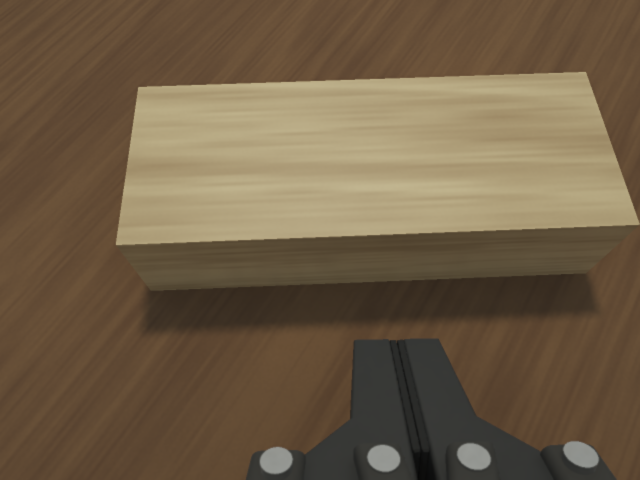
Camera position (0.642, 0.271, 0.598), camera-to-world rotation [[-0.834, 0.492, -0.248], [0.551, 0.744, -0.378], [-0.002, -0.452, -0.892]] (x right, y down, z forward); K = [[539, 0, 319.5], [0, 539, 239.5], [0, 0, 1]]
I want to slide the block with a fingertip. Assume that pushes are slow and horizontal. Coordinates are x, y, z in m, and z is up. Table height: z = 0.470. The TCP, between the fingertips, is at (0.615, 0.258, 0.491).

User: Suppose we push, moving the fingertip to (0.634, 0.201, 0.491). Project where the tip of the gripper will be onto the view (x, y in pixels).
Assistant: (178, 207)

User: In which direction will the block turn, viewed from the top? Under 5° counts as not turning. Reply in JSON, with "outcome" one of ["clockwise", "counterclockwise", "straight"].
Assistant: {"outcome": "clockwise"}

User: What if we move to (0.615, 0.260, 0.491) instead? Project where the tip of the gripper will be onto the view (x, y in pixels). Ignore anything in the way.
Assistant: (402, 375)

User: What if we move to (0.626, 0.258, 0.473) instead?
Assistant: (348, 414)

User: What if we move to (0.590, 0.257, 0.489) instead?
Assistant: (485, 300)

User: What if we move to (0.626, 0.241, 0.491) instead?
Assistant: (304, 329)
